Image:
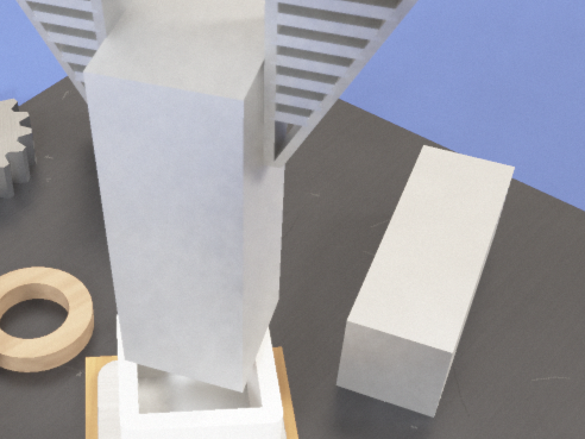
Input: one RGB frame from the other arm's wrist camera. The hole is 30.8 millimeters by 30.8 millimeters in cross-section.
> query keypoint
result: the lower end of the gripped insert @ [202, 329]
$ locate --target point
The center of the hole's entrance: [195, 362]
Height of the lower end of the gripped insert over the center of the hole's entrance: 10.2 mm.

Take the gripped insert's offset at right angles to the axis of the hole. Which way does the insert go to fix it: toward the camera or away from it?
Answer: Toward the camera, 2.5 mm.
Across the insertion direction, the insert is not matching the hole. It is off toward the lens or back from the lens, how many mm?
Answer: Back from the lens, 2.5 mm.
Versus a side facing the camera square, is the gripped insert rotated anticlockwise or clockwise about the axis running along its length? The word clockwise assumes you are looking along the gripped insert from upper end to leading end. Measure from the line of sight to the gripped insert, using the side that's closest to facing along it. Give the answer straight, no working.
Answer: Clockwise
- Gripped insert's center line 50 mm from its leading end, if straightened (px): [204, 177]
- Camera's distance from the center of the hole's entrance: 25.9 cm
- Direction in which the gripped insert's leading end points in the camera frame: [0.08, 0.66, 0.75]
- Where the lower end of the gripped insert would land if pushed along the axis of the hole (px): [202, 355]
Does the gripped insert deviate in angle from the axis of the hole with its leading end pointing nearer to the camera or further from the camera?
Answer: Further
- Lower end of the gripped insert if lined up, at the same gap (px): [196, 336]
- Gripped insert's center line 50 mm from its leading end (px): [196, 184]
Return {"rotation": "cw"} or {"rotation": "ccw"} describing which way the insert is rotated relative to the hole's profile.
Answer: {"rotation": "cw"}
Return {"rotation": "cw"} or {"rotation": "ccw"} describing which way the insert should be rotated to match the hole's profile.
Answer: {"rotation": "ccw"}
